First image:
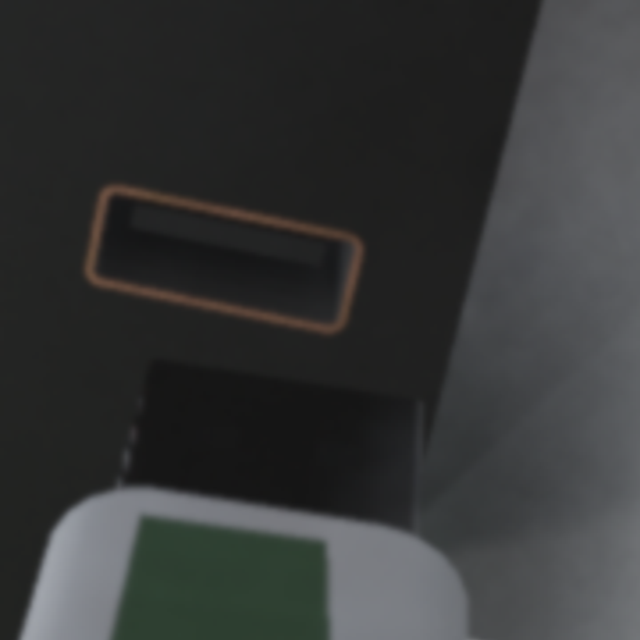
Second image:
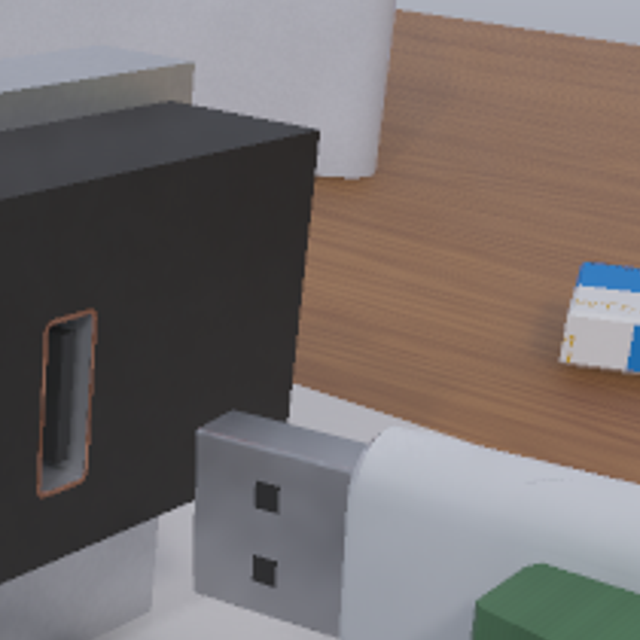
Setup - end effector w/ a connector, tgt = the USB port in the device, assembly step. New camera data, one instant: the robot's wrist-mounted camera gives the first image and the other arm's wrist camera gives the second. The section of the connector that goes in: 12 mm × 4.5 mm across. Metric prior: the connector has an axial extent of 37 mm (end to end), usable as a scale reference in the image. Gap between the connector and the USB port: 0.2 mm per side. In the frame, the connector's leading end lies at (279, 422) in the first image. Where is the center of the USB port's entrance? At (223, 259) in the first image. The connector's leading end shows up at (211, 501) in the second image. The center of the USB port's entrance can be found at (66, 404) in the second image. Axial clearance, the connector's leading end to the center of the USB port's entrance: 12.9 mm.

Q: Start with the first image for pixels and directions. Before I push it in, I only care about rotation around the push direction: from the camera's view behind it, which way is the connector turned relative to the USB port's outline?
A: Counterclockwise
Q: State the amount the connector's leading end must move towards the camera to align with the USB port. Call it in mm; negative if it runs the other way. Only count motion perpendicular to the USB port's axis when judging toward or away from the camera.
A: +0.2
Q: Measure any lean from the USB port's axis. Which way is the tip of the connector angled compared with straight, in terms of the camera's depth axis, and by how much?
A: Away from the camera, 3°
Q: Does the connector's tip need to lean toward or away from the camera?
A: It needs to lean toward the camera.
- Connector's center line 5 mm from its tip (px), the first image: (270, 484)
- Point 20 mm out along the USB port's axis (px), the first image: (187, 504)
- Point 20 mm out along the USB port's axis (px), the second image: (303, 483)
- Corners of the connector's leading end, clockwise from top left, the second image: (193, 428), (231, 407), (227, 569), (190, 593)
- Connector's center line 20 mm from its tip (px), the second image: (485, 580)
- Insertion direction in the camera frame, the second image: [-0.75, -0.32, 0.58]
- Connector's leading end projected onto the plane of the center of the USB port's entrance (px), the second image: (64, 450)
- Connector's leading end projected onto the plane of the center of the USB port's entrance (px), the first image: (292, 272)
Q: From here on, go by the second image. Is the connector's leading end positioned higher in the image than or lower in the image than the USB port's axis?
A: Lower
